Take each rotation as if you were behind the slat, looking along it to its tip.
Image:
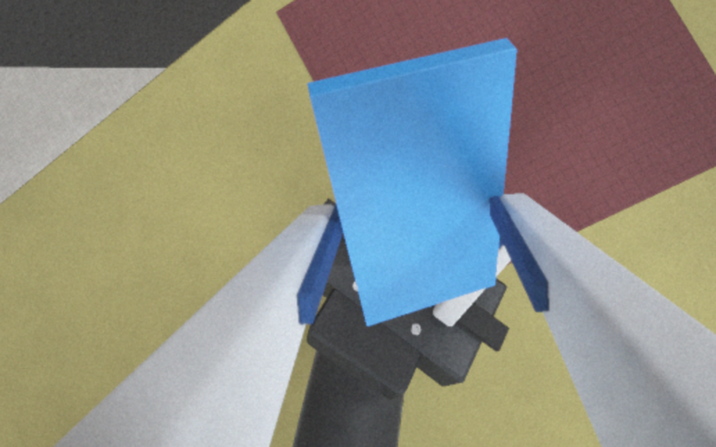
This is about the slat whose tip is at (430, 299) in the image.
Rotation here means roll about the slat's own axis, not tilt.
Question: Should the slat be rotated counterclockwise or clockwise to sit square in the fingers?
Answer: clockwise
